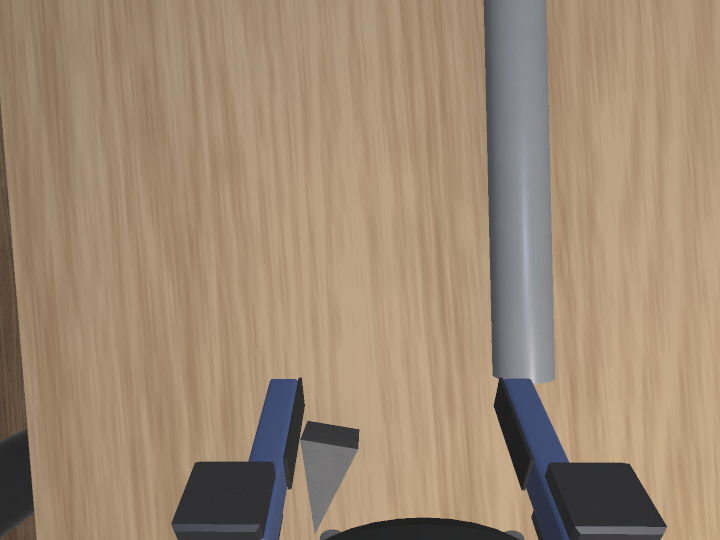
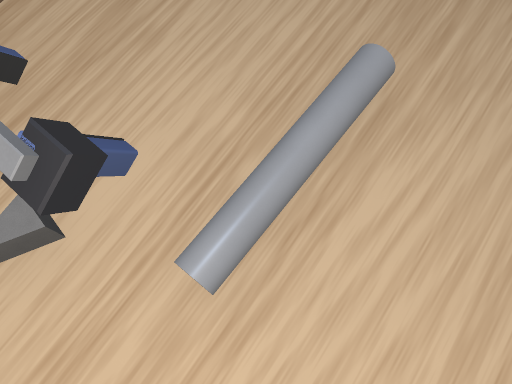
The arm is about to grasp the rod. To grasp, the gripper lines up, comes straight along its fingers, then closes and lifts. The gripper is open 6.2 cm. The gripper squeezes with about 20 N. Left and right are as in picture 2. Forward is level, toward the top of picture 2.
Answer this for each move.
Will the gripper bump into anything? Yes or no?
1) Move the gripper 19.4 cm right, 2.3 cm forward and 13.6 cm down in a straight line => Yes
